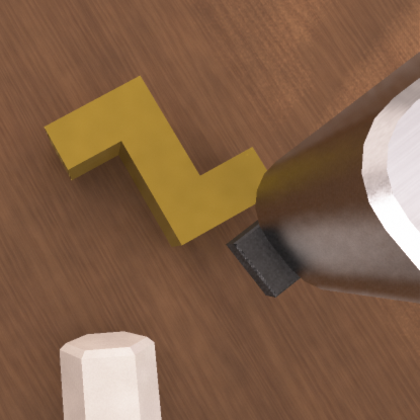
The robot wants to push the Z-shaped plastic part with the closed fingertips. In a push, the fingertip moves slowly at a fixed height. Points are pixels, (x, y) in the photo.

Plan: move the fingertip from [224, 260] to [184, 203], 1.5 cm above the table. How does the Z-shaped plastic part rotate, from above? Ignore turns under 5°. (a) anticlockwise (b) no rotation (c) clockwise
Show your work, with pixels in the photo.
In the photo, it goes mostly up.
The center of mass is at [156, 164].
The push's line passes through the center of mass.
Pushing up, through the center of mass, slides it with almost no turn.
Answer: b
